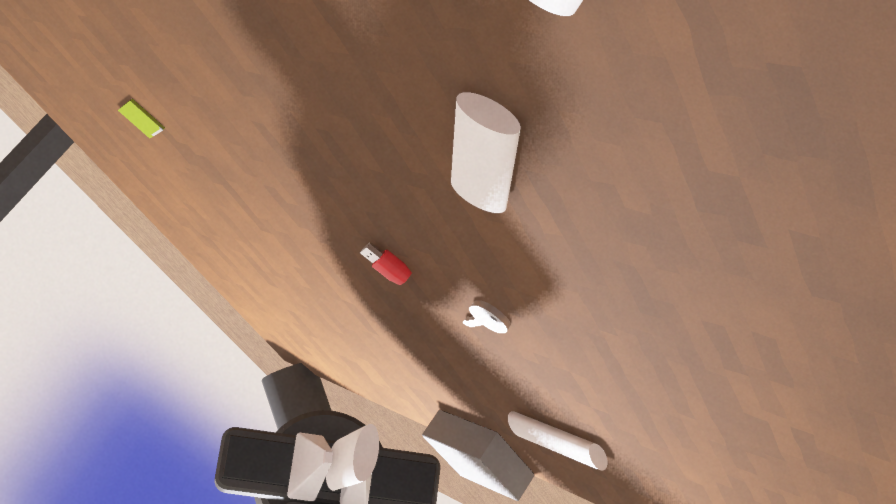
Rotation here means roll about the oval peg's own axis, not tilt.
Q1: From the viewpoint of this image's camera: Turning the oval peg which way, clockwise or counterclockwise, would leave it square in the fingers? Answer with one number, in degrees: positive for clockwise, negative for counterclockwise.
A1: -3.1
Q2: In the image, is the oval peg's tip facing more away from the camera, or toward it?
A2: toward
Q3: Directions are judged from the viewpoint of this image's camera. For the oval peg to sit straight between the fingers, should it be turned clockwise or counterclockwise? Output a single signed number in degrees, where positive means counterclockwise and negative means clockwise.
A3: 3.1
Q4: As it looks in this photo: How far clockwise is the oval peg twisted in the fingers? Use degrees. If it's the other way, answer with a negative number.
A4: 3.1
